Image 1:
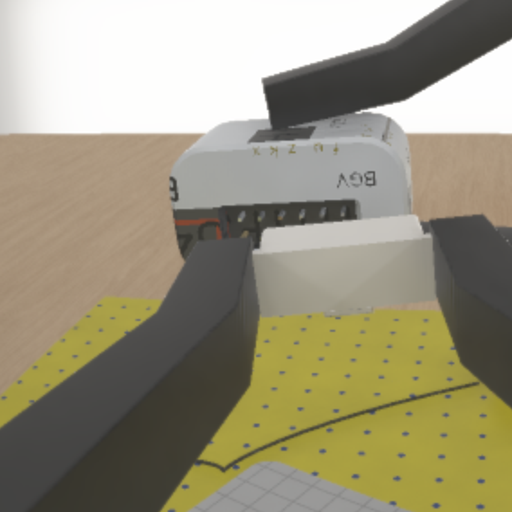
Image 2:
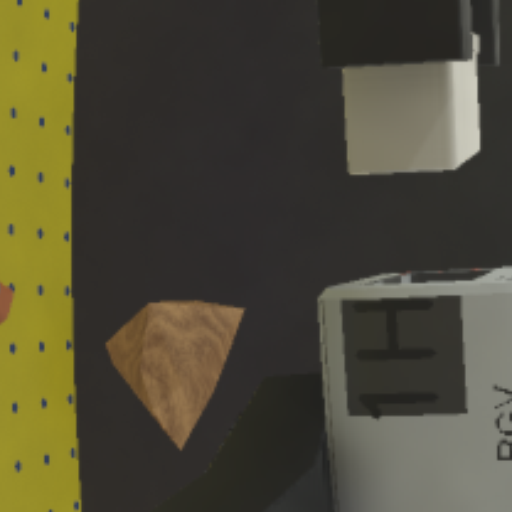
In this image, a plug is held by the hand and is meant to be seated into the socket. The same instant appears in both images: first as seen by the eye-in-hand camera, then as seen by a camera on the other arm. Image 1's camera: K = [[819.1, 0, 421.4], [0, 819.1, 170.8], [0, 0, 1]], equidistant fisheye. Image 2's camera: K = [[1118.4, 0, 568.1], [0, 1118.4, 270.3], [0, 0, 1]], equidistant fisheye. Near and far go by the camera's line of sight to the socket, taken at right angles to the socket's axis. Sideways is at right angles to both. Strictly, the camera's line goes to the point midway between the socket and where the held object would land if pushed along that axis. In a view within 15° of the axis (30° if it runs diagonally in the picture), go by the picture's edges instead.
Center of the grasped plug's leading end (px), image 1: (342,249)
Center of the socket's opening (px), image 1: (290,229)
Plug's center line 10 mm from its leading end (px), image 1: (344,269)
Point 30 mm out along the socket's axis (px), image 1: (262,290)
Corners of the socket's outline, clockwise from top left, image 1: (217,205), (359,198), (364,253), (224,259)
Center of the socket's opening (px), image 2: (438,276)
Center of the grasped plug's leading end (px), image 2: (421,161)
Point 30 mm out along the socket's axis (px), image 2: (427,29)
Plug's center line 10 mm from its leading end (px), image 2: (416,70)
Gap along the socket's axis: 13.1 mm
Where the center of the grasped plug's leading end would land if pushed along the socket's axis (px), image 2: (426,281)
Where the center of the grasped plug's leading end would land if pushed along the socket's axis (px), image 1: (348,225)
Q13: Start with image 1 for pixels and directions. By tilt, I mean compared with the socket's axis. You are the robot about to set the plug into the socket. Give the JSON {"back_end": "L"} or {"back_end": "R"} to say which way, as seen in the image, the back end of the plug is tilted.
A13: {"back_end": "R"}
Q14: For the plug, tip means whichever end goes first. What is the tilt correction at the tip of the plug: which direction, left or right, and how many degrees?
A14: Right, 7°
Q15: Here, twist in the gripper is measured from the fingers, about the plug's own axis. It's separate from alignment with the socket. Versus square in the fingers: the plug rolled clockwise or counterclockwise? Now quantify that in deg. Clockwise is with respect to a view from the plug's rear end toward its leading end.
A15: 0°
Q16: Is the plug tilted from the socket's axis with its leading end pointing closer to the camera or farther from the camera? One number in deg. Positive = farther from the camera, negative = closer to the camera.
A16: 4
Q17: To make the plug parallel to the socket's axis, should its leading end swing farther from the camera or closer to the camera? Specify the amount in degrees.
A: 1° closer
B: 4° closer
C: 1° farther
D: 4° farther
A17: B
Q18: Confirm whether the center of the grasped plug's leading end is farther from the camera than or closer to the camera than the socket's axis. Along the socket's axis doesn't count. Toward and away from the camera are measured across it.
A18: Closer
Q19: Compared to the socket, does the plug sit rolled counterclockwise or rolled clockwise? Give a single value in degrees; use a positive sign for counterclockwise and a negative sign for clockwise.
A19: 0
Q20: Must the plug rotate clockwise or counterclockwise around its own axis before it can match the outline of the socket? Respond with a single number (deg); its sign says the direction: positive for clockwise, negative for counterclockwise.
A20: 0
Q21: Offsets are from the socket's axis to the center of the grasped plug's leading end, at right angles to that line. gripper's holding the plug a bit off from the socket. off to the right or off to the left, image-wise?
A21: to the right
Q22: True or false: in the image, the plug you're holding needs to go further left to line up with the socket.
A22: True
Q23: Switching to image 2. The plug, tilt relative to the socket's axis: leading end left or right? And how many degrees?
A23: 1° right
